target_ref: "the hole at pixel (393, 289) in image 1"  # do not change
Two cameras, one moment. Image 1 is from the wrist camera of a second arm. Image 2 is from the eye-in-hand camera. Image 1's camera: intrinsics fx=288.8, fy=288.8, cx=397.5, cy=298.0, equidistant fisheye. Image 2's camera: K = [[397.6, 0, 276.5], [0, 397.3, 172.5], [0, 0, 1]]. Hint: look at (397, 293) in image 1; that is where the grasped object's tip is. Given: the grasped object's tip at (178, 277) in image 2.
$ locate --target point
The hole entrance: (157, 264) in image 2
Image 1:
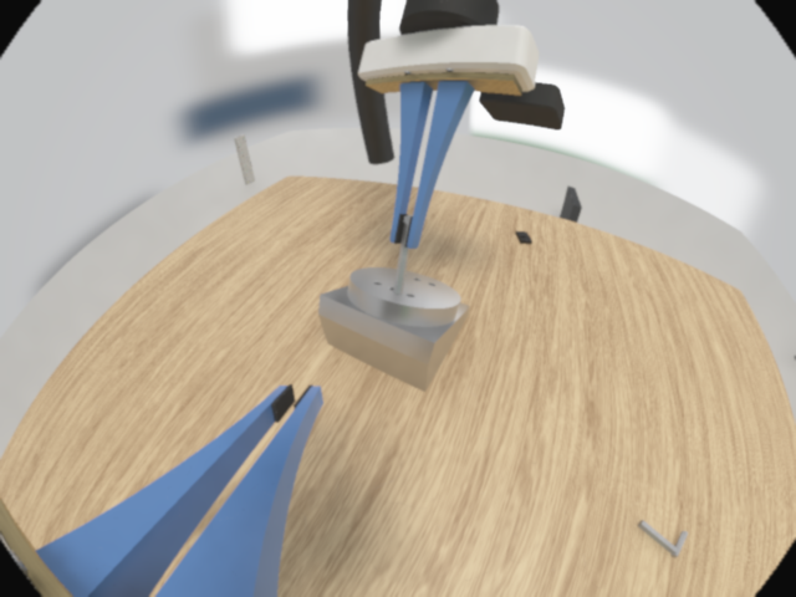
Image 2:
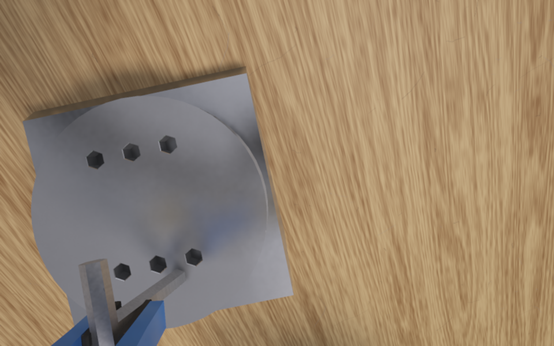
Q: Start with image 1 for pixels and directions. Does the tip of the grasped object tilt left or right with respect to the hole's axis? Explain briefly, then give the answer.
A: Tip at (397, 293)
50 mm back along its center line: (408, 227)
If it were straight, that would be at (411, 228)
The difference has a component of 3.0 px left
At about 1.38 px/mm, that's 3.0 / 1.38 = 2.2 mm
Its rear end leans asin(2.2 / 50) = 3° that way, so its tip points right
So: right
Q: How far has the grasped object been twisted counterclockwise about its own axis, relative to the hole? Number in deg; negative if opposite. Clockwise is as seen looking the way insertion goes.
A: -1
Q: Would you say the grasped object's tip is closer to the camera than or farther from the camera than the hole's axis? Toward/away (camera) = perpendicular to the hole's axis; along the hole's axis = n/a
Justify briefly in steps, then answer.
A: Image 1: tip at (397, 293), hole at (393, 289)
Image 2: tip at (178, 277), hole at (157, 264)
Let g be the gap along the axis, d the offset away from image 1's camera, and s the offset to the right in image 1
s ≈ 3.9 mm
In image 1 it looks -2.4 mm out along the axis: 0.95 g + 0.31 d = -2.4
In image 2 it looks 9.5 mm across the axis (down is positive): -0.99 d + 0.14 s = 9.5
Solving: g = 0.4 mm, d = -9.0 mm
So: closer
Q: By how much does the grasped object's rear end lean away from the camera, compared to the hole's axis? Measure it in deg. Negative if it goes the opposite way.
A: 6
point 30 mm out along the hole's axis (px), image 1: (401, 252)
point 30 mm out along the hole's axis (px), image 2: (130, 291)
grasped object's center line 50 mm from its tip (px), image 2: (116, 324)
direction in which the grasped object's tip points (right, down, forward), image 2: [0.11, -0.01, 0.99]
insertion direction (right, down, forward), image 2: [0.01, -0.07, 1.00]
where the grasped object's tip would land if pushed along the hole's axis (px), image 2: (178, 276)
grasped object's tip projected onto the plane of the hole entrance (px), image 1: (397, 293)
